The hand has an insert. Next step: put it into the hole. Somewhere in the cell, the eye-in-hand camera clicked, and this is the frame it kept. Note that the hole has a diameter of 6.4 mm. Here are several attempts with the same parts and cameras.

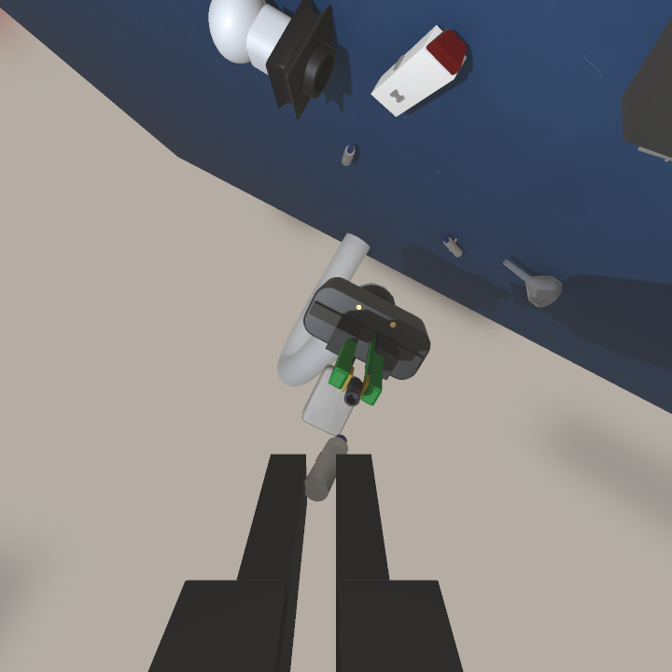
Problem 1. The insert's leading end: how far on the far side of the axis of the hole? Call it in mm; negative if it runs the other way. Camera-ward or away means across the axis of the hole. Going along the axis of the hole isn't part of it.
0.5
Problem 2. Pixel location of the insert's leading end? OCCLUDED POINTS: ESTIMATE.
x=340, y=440
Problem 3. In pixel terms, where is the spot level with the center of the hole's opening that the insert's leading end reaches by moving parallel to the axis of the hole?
x=349, y=399

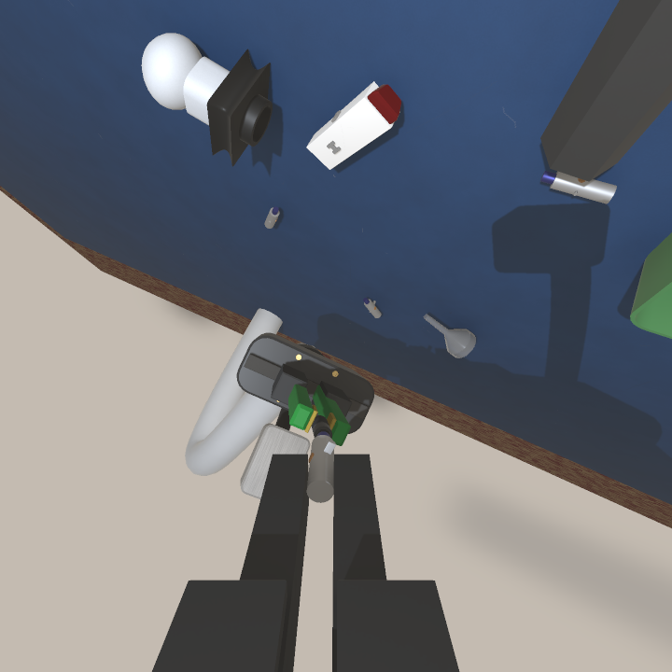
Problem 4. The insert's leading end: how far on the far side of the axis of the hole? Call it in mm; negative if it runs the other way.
-2.9
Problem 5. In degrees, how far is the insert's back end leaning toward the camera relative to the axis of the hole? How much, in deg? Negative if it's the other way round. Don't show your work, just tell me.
-12
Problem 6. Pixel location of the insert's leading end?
x=323, y=436
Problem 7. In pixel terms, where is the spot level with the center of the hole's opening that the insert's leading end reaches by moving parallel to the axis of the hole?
x=321, y=430

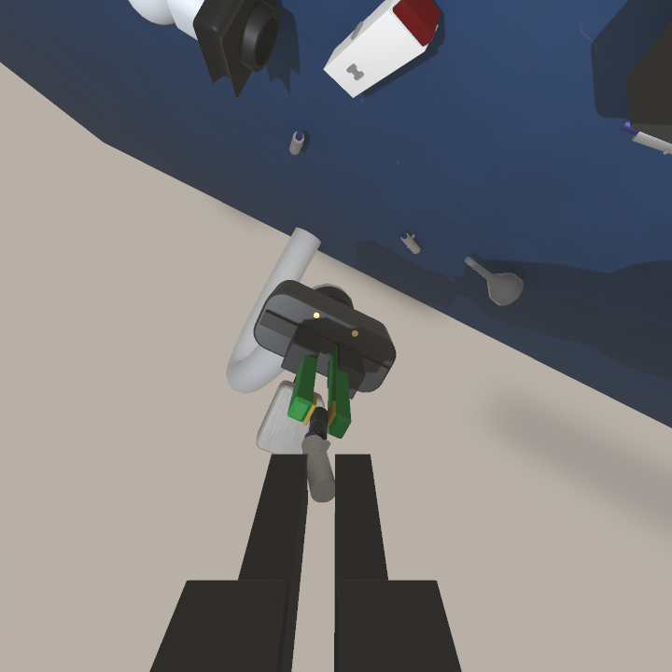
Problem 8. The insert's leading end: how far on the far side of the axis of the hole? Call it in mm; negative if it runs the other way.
-1.6
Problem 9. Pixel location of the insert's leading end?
x=310, y=437
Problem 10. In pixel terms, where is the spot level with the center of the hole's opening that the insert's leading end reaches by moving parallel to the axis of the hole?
x=311, y=433

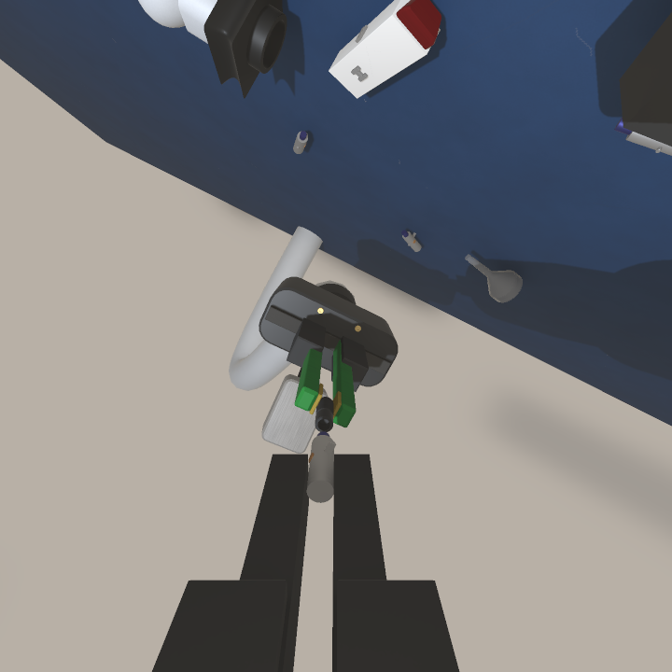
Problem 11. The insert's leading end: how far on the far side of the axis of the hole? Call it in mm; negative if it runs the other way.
0.0
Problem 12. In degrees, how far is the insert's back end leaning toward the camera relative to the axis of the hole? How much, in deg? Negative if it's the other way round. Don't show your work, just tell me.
0
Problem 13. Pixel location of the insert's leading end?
x=323, y=436
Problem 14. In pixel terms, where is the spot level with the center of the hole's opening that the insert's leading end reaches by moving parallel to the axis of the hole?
x=324, y=424

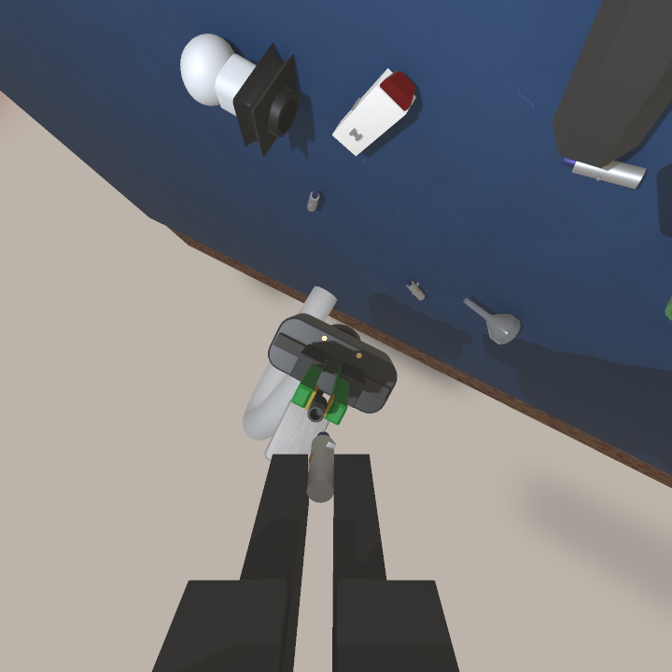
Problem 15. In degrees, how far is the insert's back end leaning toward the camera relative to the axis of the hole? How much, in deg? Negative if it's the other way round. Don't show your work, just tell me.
-9
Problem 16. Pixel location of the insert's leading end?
x=323, y=436
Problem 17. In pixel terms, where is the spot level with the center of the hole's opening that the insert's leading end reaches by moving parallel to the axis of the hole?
x=328, y=417

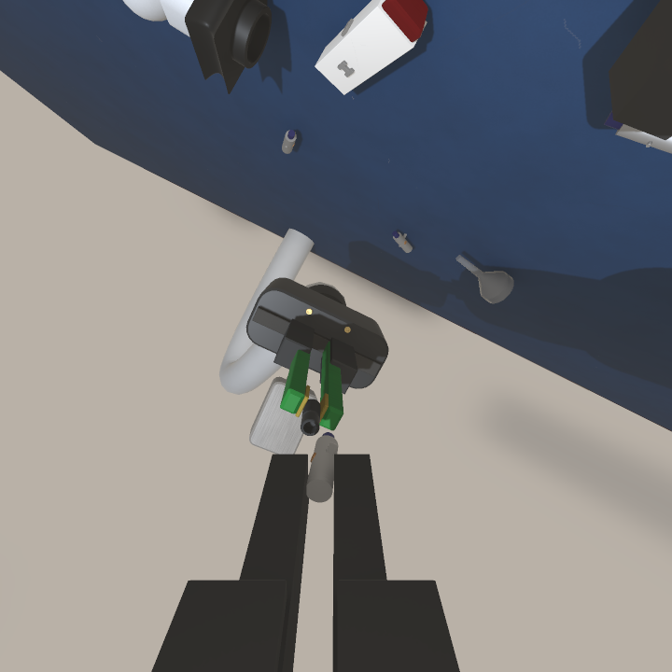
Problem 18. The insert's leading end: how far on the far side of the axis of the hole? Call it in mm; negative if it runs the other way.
1.9
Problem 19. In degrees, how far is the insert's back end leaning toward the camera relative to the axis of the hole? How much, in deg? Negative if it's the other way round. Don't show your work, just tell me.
0
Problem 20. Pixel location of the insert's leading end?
x=328, y=437
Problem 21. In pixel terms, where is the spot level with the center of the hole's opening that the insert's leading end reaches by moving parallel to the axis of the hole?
x=328, y=432

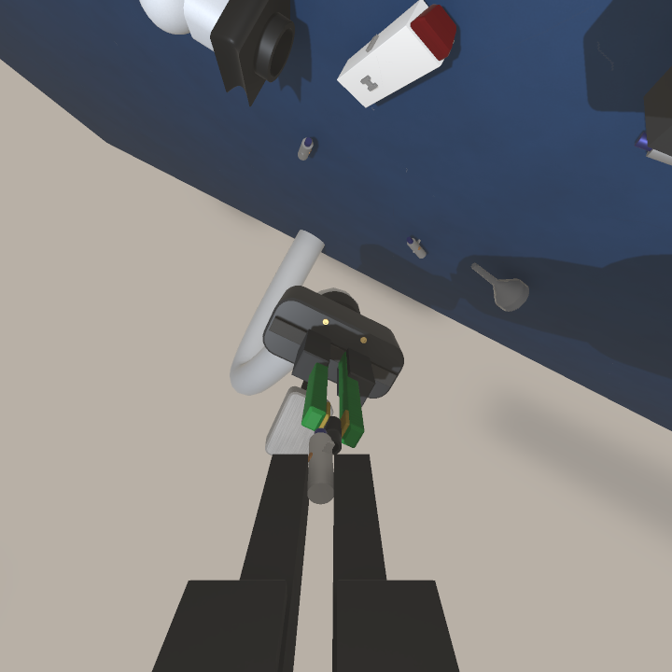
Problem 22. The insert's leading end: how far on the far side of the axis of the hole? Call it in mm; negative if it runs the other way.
-9.3
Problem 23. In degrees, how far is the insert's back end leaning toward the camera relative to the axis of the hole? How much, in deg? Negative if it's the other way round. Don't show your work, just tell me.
-5
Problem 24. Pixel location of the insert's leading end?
x=320, y=433
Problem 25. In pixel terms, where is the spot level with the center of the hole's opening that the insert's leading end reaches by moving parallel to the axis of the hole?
x=320, y=429

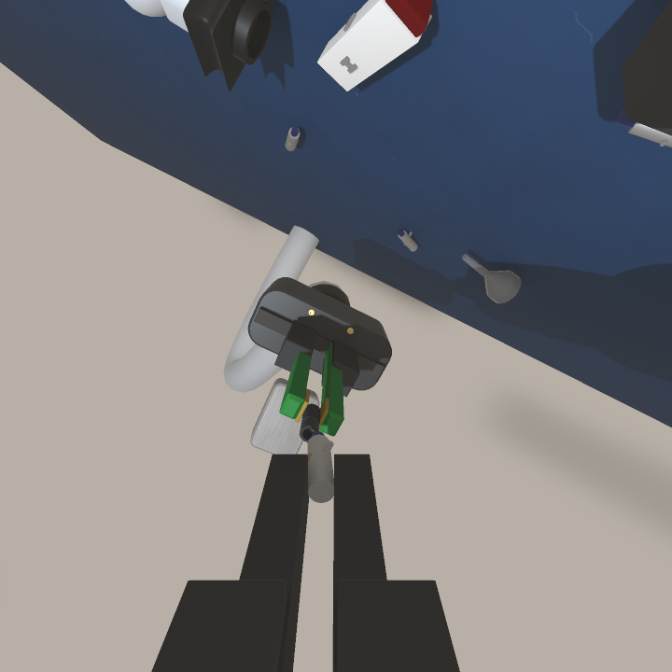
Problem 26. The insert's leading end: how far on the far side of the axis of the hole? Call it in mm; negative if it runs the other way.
0.4
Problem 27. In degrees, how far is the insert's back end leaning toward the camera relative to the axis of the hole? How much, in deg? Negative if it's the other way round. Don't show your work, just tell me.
0
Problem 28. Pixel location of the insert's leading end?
x=318, y=436
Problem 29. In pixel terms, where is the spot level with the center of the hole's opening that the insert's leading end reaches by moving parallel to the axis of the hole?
x=318, y=435
